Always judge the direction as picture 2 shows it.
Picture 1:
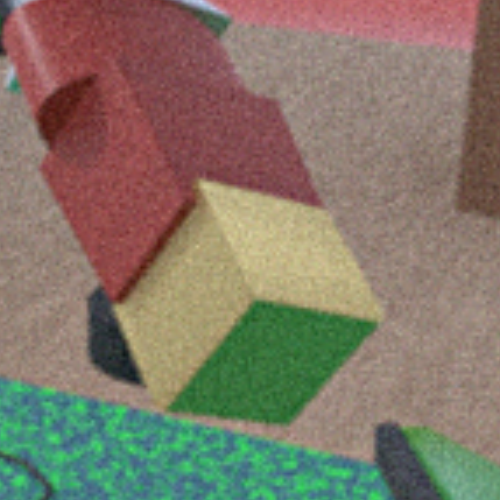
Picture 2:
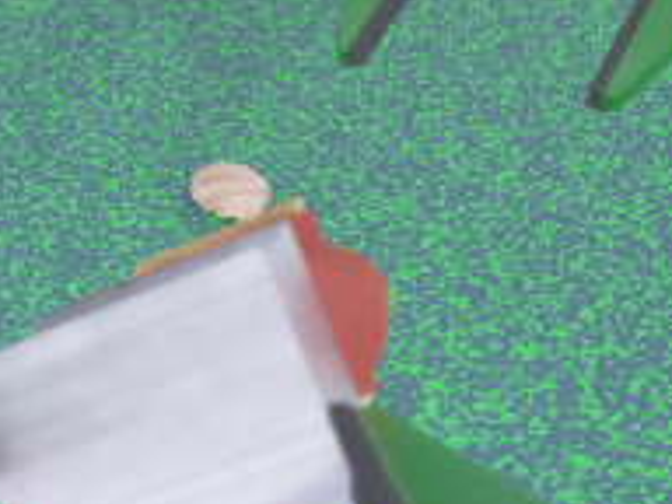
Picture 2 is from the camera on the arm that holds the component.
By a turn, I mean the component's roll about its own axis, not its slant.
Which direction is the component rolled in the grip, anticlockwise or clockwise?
anticlockwise
